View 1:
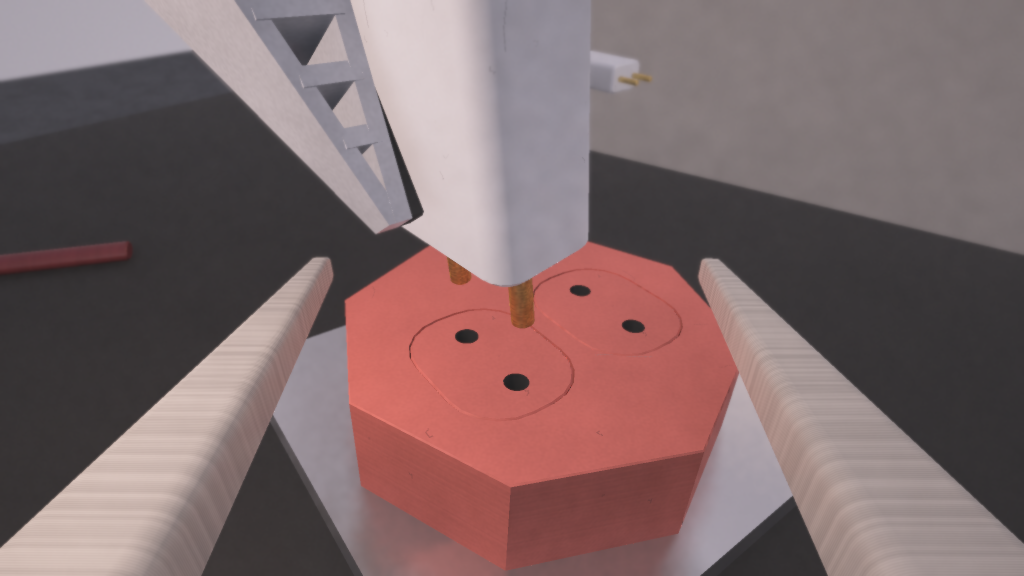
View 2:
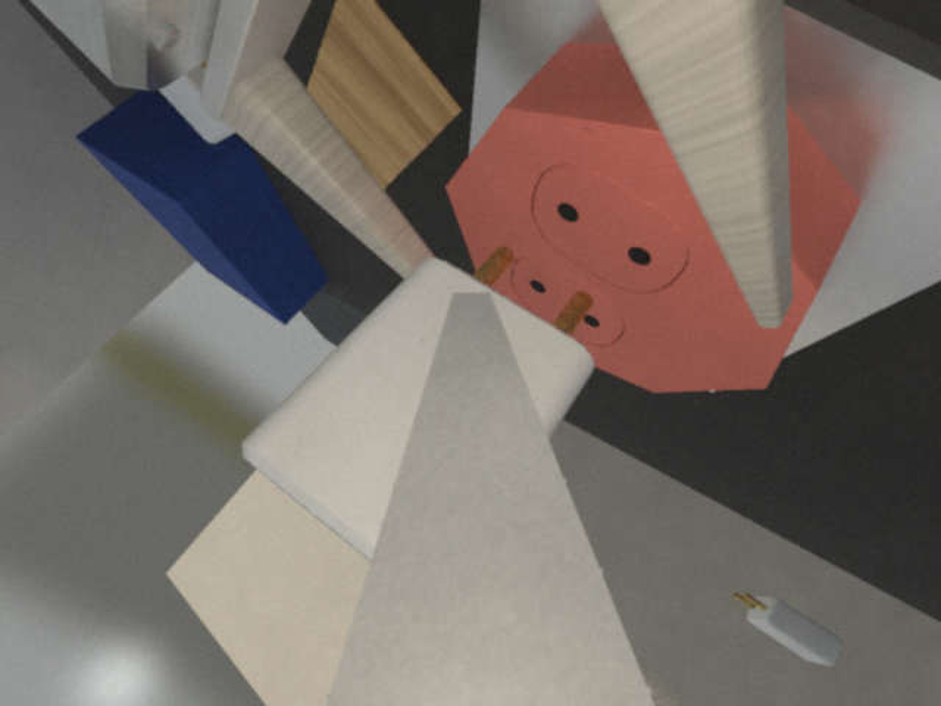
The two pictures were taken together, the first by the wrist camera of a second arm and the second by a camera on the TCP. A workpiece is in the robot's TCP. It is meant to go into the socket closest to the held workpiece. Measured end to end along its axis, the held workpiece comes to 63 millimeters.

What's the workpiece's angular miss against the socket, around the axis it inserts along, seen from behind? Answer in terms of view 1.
4 degrees counterclockwise
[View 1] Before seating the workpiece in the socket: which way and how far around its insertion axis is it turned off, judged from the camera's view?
counterclockwise 4°
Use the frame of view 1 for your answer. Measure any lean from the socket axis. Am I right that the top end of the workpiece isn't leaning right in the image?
Yes
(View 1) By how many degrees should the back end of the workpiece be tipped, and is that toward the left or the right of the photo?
6°, toward the right.
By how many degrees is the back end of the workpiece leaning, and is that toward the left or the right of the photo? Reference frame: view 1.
6°, toward the left.
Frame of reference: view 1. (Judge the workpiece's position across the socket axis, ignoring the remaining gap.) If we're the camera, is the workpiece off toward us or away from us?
toward us
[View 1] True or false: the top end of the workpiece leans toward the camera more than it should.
True
